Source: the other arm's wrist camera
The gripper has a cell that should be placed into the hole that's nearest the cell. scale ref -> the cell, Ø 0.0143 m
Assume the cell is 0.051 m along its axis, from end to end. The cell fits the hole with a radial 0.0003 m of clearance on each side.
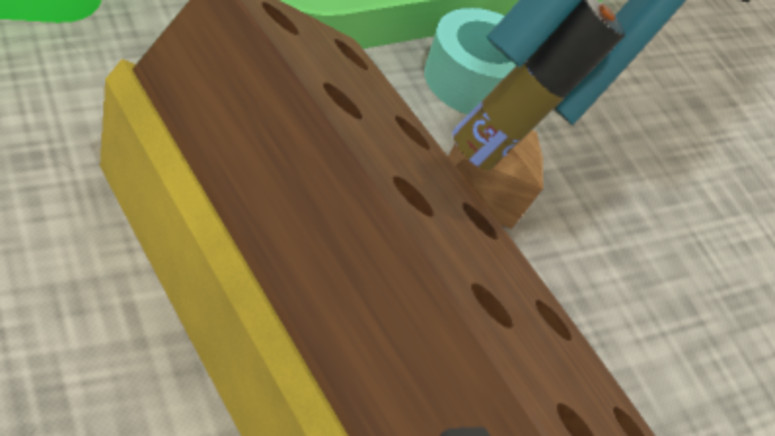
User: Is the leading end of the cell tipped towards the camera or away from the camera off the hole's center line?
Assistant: Away
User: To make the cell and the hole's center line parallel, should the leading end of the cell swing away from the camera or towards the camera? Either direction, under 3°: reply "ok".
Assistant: Towards
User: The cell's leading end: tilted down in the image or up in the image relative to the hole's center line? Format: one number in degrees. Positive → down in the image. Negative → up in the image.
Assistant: -0.8
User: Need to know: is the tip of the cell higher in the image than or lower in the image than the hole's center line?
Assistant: Lower
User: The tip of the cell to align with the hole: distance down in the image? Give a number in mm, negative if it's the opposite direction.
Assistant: -2.5
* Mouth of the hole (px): [413, 196]
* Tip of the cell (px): [472, 149]
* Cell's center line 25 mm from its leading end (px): [537, 84]
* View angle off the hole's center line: 74.7°
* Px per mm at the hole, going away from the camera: 1.0
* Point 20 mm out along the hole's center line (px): [465, 142]
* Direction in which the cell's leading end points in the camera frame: [-0.52, 0.65, 0.55]
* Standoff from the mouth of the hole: 19.9 mm
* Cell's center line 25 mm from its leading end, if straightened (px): [539, 80]
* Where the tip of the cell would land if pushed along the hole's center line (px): [420, 202]
